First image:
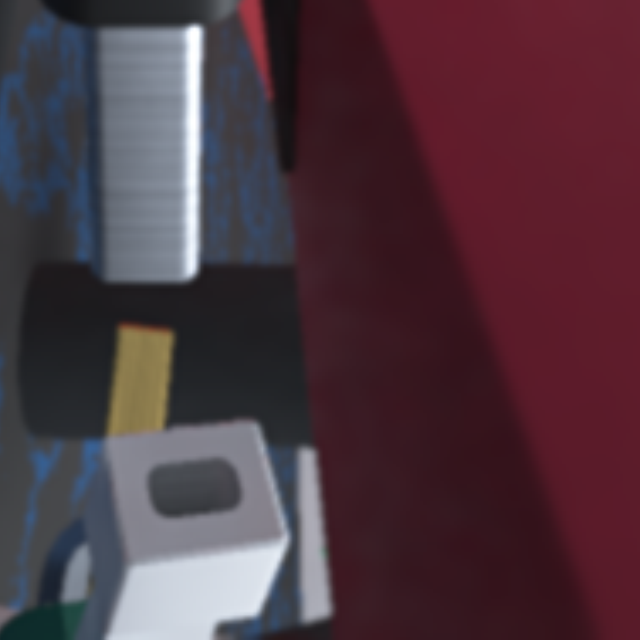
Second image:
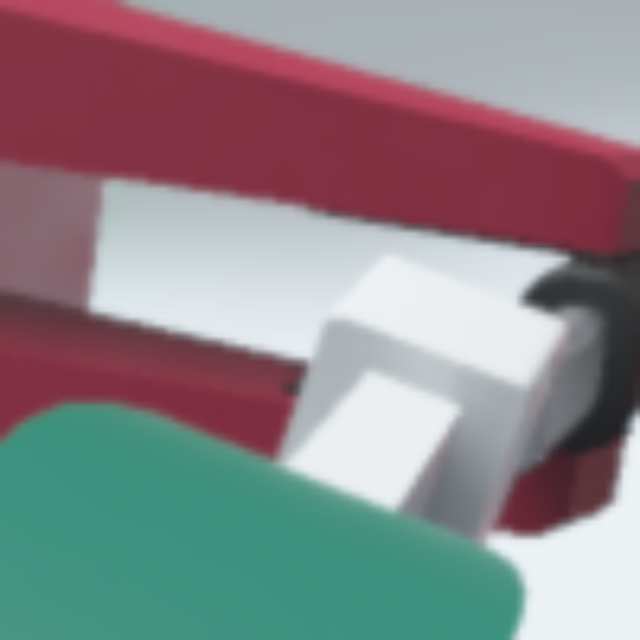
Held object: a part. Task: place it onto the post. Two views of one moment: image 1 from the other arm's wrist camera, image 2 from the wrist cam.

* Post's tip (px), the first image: (144, 255)
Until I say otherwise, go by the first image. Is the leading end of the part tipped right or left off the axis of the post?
Right
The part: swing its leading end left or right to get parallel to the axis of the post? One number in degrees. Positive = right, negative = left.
-11
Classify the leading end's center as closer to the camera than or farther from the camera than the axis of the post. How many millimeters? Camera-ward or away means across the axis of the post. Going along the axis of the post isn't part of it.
Closer, 0.1 mm
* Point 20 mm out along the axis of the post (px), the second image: (442, 467)
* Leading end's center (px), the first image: (194, 487)
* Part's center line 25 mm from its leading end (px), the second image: (279, 625)
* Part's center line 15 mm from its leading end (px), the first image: (155, 601)
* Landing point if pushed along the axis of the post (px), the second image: (521, 346)
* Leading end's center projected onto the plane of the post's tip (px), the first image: (198, 257)
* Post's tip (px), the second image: (513, 410)
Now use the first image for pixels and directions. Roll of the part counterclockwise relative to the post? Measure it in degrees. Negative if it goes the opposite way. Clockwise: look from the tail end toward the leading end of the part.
-12
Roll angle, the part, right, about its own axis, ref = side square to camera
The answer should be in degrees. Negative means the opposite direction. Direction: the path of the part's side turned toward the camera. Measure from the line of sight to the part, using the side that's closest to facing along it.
33
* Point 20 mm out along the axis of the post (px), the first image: (146, 448)
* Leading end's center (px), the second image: (433, 407)
